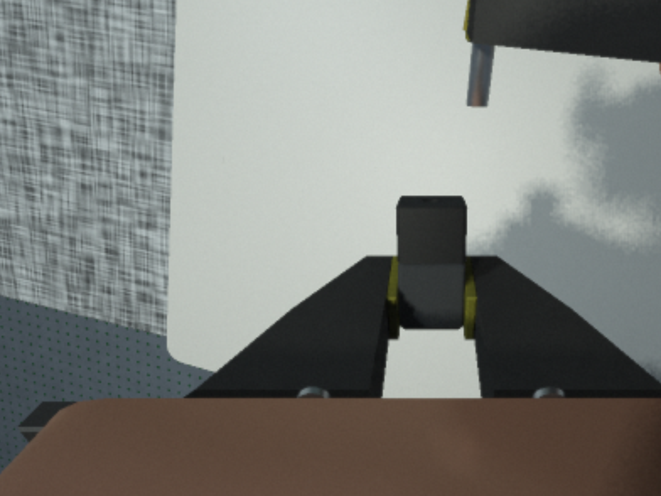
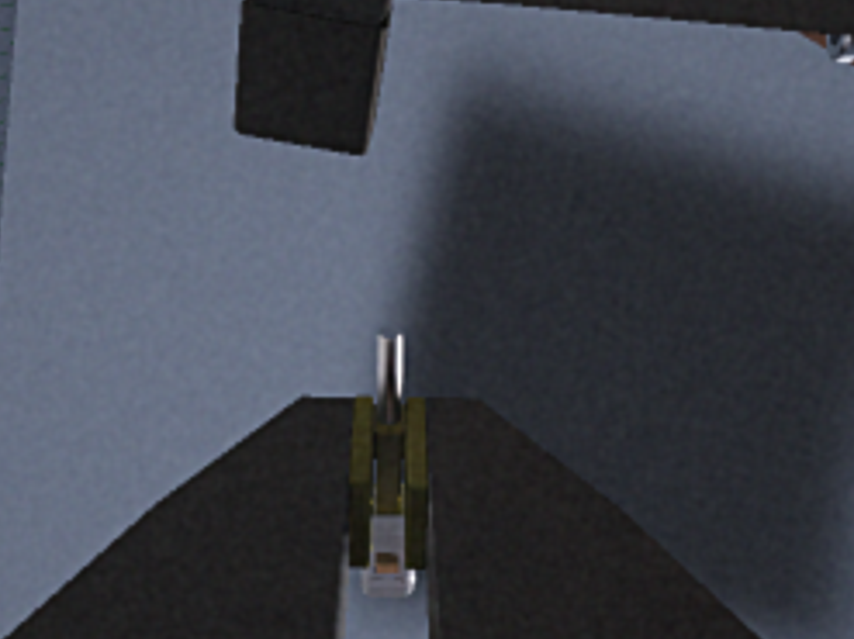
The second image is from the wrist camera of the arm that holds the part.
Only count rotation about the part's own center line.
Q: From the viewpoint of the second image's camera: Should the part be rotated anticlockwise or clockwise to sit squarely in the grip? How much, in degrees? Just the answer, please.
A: 0°
